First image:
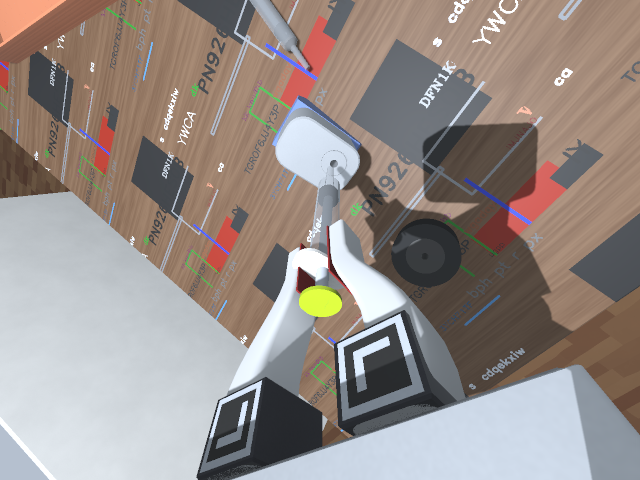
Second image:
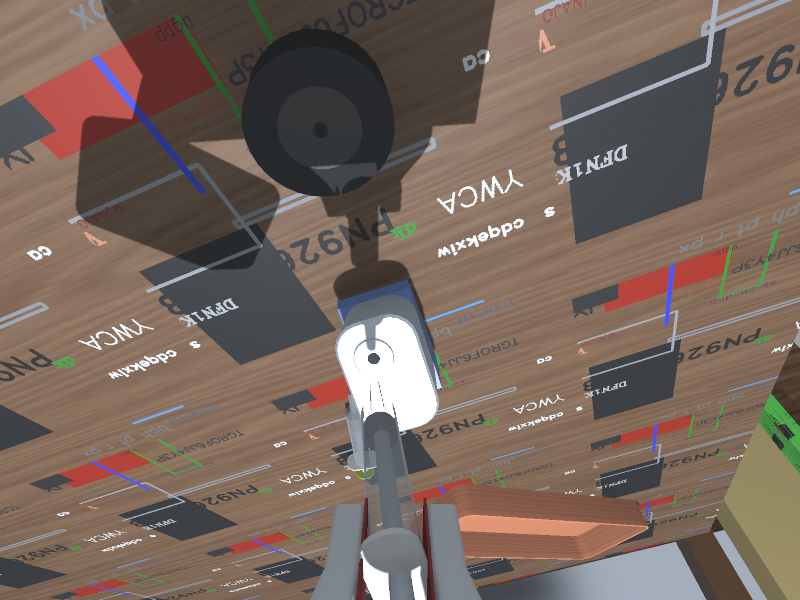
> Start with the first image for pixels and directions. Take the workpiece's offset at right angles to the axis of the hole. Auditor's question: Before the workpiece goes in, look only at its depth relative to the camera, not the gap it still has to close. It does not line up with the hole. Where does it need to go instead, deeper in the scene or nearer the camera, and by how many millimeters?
Deeper in the scene, 3.1 mm

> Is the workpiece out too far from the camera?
No

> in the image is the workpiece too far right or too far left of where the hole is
too far left

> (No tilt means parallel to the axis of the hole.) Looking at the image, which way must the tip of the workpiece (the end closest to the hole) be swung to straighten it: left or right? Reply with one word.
left

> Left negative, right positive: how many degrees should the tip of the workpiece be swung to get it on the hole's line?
-7°

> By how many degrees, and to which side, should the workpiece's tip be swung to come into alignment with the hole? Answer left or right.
7 degrees, left

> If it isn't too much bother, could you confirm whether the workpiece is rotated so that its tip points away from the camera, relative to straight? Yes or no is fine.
No

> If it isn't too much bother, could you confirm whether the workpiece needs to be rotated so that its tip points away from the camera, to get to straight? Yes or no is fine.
Yes

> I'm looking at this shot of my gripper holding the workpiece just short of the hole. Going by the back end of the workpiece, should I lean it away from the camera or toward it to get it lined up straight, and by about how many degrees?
Toward the camera, 3°
